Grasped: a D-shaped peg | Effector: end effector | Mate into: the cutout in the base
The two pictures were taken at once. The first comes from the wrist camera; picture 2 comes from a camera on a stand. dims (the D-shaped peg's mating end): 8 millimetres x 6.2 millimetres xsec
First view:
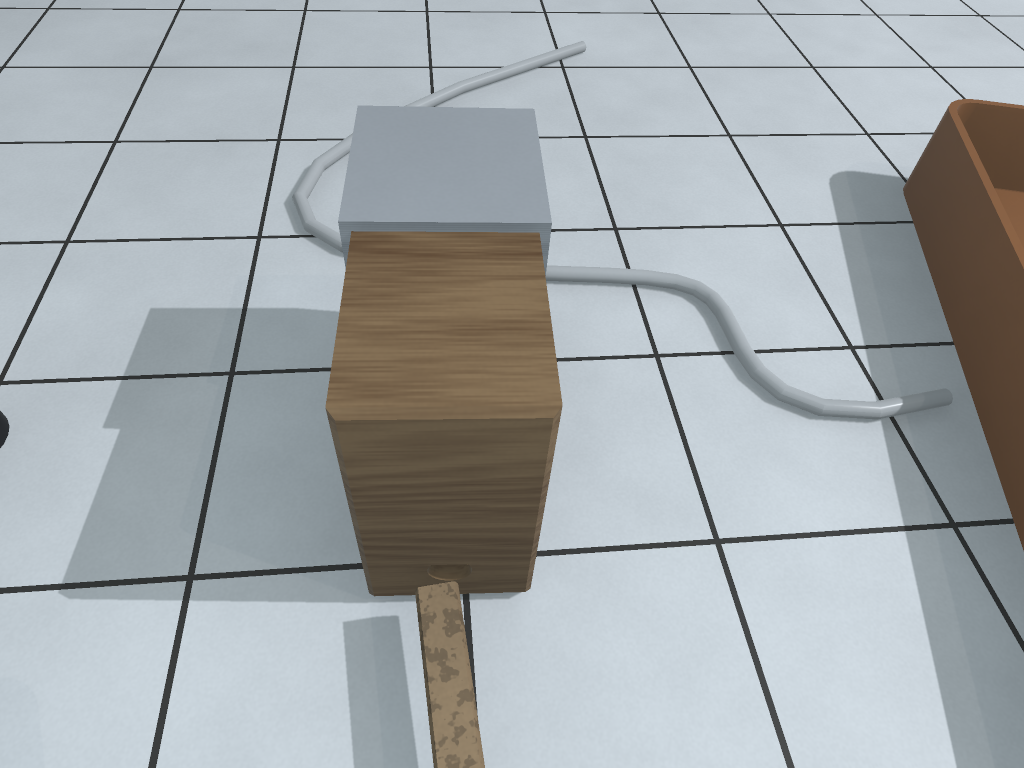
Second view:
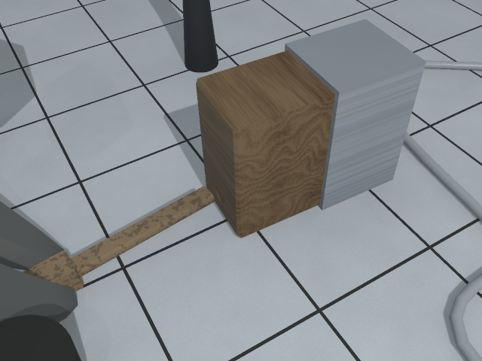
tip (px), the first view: [436, 589]
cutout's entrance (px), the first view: [449, 570]
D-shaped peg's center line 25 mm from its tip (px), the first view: [455, 737]
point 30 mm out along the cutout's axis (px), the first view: [449, 746]
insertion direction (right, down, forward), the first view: [-0.05, -0.76, 0.65]
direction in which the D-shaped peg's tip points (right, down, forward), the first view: [-0.18, -0.78, 0.60]
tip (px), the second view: [209, 193]
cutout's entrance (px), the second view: [219, 194]
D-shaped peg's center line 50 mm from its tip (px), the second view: [98, 255]
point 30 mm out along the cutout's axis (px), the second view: [151, 221]
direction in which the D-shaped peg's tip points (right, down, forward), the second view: [0.82, -0.45, 0.36]
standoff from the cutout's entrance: 3.7 mm
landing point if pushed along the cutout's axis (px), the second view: [217, 190]
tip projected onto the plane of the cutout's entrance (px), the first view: [437, 569]
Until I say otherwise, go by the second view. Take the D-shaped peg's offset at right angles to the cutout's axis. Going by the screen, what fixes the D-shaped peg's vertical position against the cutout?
Bring it lower
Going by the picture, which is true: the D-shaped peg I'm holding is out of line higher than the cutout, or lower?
higher
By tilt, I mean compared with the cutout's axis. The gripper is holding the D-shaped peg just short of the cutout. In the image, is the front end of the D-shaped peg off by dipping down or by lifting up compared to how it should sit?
up
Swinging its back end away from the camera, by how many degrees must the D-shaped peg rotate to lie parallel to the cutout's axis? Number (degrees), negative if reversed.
3
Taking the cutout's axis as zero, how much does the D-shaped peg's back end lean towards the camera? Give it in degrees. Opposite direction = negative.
3
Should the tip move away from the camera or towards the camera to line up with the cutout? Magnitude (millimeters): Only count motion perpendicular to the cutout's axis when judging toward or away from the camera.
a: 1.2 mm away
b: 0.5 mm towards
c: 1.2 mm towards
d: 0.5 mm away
c
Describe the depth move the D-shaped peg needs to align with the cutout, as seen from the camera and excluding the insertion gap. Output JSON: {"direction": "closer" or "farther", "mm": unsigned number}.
{"direction": "closer", "mm": 1.2}
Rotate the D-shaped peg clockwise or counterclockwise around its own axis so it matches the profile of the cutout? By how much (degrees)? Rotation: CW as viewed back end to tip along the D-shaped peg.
clockwise, 3°
